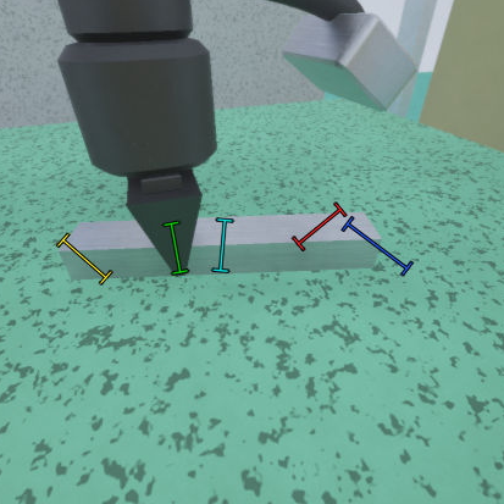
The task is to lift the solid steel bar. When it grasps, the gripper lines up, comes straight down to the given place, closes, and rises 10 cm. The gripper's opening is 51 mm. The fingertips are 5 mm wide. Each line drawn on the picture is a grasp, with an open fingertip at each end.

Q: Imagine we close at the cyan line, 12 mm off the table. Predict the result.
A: It's held firmly, and lifts cleanly.
